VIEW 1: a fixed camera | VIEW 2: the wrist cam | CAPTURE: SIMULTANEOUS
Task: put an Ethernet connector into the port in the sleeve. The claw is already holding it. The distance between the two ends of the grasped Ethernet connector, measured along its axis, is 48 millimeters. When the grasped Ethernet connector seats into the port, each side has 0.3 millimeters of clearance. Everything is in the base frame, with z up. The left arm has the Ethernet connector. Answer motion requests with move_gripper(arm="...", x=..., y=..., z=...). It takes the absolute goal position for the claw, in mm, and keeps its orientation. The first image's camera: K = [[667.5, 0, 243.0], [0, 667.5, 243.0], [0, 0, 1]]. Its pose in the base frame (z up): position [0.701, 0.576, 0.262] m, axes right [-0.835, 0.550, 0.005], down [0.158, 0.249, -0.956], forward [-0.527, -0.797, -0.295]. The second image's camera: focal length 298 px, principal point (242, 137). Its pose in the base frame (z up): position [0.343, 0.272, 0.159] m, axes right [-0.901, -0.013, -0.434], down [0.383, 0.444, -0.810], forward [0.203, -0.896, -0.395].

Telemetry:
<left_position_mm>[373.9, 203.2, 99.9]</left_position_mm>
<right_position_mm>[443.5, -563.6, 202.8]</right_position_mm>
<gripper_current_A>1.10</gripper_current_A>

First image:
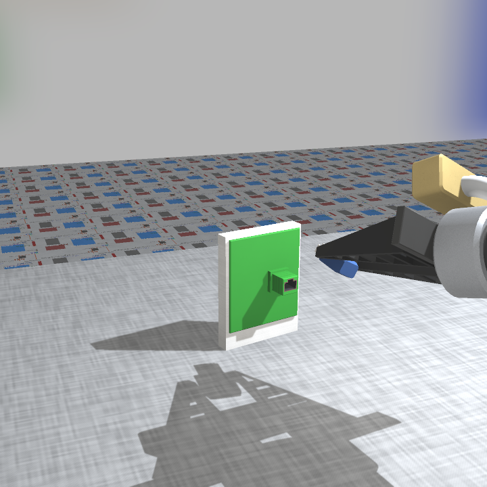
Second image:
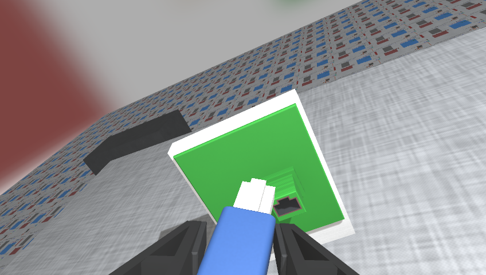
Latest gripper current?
1.10 A

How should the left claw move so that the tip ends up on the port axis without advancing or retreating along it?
move_gripper(arm="left", x=375.1, y=203.2, z=57.6)
